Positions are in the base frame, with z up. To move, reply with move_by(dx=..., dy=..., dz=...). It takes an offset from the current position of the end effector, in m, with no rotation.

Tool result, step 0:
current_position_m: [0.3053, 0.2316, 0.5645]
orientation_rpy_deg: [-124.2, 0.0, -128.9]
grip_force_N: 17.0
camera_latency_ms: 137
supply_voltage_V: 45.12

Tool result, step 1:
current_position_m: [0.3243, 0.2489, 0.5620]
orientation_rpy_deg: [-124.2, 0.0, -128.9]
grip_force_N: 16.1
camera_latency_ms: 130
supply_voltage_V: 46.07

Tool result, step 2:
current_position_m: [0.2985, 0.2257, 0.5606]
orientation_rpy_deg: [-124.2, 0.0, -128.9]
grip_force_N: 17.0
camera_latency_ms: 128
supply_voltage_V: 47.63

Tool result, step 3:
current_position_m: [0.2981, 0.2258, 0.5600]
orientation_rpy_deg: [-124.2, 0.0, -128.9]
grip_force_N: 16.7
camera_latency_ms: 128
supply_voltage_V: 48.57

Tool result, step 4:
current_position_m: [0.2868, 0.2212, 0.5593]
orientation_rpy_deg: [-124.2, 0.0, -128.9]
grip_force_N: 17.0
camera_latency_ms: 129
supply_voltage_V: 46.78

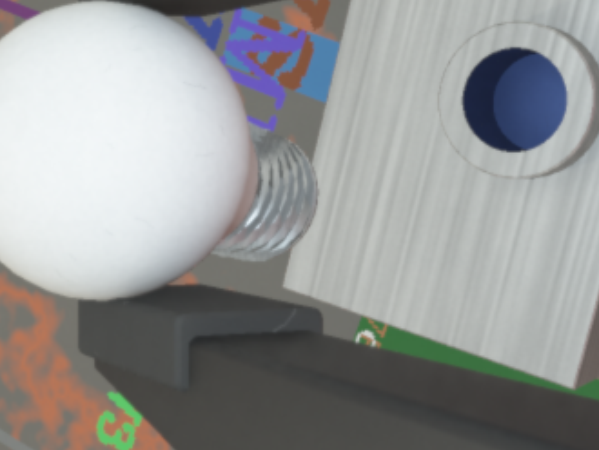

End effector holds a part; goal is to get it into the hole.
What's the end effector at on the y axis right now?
0.2212

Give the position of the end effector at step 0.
[0.3053, 0.2316, 0.5645]

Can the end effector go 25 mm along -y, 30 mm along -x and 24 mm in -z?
move_by(dx=-0.0300, dy=-0.0250, dz=-0.0240)
